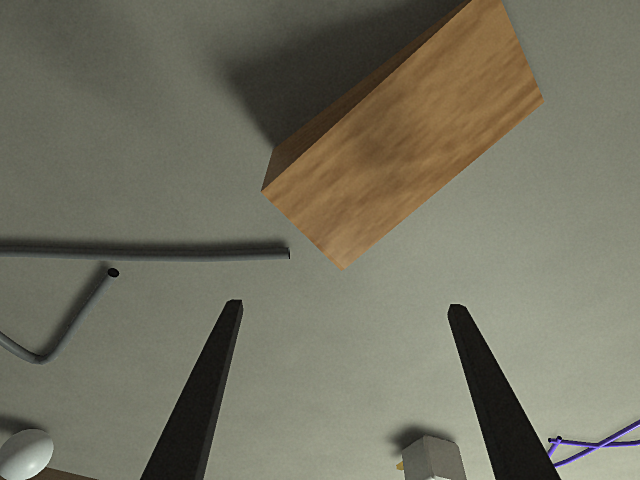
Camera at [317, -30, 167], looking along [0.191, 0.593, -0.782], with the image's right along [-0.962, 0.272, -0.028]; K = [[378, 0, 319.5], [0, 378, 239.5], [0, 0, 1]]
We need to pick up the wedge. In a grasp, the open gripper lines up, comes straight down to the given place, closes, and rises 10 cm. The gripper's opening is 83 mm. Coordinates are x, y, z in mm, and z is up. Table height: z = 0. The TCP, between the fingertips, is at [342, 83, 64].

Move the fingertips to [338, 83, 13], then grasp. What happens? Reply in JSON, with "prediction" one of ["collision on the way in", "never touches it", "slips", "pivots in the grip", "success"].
{"prediction": "slips"}

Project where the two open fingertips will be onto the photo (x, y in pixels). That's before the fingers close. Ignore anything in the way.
[268, 226] and [432, 229]

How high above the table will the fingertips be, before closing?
13 mm

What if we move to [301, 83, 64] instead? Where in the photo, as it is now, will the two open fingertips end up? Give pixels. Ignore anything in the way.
[340, 287] and [558, 292]

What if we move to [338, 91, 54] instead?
[261, 297] and [453, 301]

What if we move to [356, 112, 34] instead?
[250, 302] and [411, 305]

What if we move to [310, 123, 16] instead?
[339, 276] and [491, 279]

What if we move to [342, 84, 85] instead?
[233, 350] and [463, 355]

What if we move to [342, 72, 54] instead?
[235, 268] and [440, 272]

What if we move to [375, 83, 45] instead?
[183, 286] and [363, 289]

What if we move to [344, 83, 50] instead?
[244, 280] and [435, 284]
